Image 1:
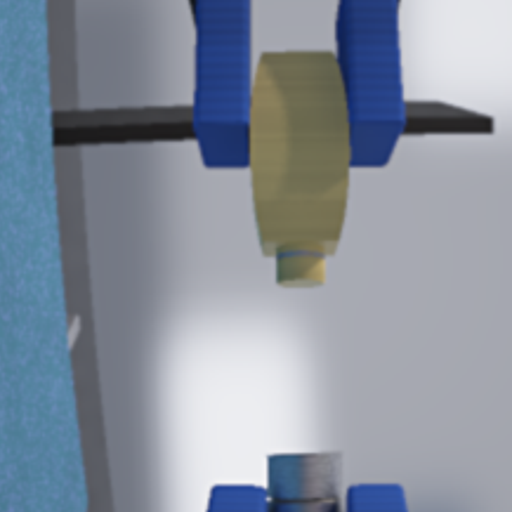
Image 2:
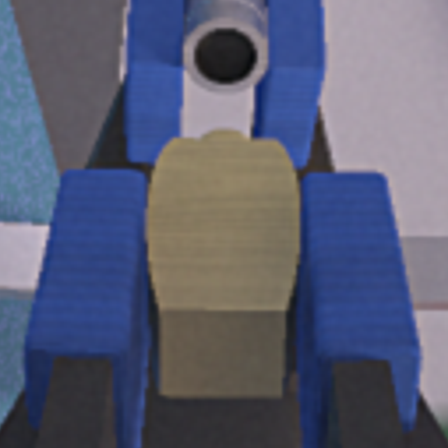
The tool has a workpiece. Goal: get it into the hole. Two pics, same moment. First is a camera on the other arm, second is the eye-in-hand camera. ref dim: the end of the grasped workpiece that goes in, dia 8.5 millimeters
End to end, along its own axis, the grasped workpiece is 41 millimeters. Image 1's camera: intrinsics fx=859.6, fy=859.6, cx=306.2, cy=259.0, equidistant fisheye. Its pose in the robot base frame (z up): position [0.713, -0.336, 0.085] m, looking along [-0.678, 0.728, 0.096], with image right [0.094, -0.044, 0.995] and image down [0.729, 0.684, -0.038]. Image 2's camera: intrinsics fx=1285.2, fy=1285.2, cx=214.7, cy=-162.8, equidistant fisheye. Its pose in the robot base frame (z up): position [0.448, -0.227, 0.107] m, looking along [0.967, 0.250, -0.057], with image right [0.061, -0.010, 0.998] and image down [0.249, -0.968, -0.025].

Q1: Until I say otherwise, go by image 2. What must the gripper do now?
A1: It's lined up and straight, so guide it straight in.
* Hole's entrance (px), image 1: (304, 453)
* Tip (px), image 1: (300, 284)
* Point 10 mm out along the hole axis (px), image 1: (303, 394)
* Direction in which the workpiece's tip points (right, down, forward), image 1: [0.02, 0.98, -0.20]
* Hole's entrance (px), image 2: (225, 56)
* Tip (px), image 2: (224, 154)
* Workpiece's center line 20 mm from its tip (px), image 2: (223, 241)
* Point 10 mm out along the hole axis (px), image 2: (225, 87)
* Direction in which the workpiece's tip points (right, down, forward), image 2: [0.01, -0.29, 0.96]
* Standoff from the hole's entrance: 0.0288 m
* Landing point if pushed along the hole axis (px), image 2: (225, 56)
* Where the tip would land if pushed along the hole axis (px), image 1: (304, 453)
